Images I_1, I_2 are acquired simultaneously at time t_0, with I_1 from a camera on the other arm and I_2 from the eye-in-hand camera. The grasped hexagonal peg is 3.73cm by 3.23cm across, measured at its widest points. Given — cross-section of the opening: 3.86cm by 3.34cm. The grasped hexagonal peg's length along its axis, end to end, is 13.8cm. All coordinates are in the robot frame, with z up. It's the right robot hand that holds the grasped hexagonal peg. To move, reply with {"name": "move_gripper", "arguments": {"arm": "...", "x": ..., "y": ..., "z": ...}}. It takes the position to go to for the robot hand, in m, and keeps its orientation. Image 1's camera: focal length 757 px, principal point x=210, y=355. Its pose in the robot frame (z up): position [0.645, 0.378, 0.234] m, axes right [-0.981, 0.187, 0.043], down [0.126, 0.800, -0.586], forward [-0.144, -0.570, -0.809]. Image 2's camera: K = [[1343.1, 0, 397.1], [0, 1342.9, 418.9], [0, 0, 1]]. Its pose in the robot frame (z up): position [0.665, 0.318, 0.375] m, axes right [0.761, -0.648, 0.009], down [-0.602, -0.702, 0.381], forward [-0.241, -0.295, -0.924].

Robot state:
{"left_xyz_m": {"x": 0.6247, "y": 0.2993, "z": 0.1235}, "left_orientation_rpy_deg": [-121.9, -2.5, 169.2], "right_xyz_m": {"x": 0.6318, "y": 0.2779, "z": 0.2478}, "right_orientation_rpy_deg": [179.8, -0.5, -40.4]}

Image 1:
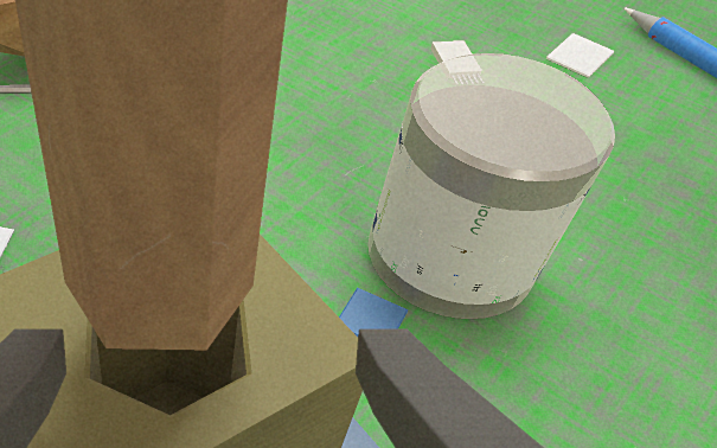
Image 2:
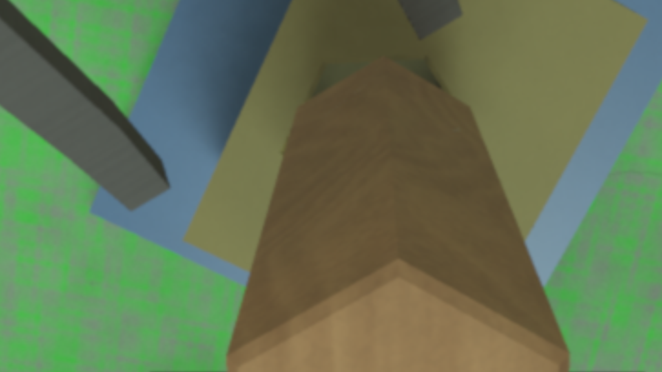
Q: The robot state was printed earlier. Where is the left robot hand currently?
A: {"x": 0.6247, "y": 0.2993, "z": 0.1235}

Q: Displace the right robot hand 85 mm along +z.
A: {"name": "move_gripper", "arguments": {"arm": "right", "x": 0.6318, "y": 0.2779, "z": 0.3328}}

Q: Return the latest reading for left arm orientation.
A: [-121.9, -2.5, 169.2]

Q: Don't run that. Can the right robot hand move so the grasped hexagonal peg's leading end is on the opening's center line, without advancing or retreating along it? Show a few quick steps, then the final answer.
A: Now at {"x": 0.6318, "y": 0.2779, "z": 0.2478}
Move by {"x": -0.0017, "y": -0.0009, "z": 0.0000}
x: 0.6318 - 0.0017 = 0.6301
y: 0.2779 - 0.0009 = 0.2770
z: 0.2478 + 0.0000 = 0.2478
Answer: {"name": "move_gripper", "arguments": {"arm": "right", "x": 0.6301, "y": 0.2770, "z": 0.2478}}
